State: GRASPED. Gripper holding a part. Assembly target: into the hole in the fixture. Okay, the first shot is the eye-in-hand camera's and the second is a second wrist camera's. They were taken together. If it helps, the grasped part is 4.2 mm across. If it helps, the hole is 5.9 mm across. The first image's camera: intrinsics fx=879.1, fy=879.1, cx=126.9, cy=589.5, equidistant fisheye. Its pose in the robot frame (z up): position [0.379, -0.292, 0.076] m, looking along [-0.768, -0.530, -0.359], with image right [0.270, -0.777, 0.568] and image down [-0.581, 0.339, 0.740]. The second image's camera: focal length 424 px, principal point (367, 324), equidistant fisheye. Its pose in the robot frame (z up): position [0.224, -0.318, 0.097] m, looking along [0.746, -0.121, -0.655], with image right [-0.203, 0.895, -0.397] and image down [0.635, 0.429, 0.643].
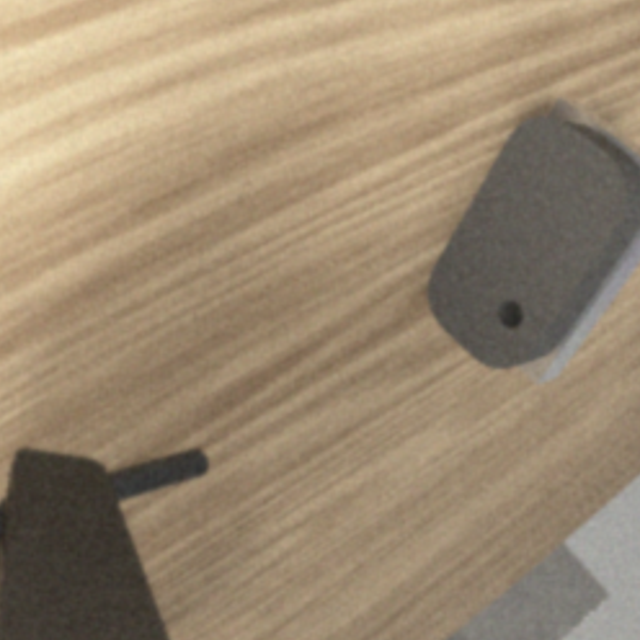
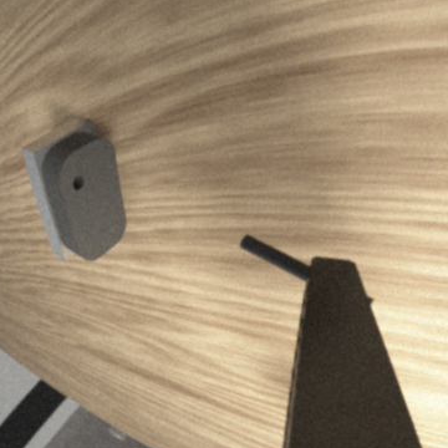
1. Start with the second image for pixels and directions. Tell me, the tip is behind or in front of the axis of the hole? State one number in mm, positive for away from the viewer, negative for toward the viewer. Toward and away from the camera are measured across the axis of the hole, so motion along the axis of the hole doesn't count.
-10

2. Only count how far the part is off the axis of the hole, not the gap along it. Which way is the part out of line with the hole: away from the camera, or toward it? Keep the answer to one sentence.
It is out of line toward the camera.

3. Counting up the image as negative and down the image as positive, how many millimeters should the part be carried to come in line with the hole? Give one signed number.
+5 mm

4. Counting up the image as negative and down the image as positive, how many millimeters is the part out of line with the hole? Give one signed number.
-5 mm
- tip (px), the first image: (198, 462)
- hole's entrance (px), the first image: (510, 314)
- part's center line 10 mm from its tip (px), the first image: (144, 477)
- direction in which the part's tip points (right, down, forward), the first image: [0.76, -0.30, 0.58]
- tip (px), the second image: (244, 241)
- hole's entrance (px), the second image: (78, 183)
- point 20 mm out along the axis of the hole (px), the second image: (108, 197)
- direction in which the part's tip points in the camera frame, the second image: [-0.88, -0.46, 0.07]
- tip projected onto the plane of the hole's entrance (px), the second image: (66, 162)
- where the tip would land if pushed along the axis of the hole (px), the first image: (495, 363)

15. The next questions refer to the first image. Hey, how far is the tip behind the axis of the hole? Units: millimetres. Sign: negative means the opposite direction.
+7
